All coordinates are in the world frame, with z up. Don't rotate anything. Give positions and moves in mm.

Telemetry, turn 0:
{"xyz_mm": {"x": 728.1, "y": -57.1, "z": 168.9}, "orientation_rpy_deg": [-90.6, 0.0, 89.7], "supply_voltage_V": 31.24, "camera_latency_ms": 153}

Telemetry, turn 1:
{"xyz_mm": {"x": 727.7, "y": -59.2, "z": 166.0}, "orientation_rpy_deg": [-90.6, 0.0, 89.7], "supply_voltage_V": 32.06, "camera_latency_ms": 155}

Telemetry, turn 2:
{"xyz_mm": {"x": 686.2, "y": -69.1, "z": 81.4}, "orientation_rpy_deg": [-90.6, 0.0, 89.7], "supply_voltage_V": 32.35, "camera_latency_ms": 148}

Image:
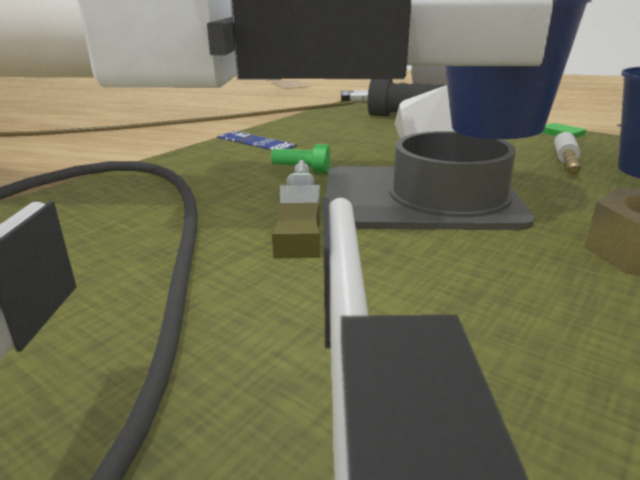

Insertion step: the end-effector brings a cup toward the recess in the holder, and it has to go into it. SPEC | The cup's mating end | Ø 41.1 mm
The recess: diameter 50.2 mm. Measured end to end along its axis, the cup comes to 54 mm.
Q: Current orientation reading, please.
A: [-90.6, 0.0, 89.7]
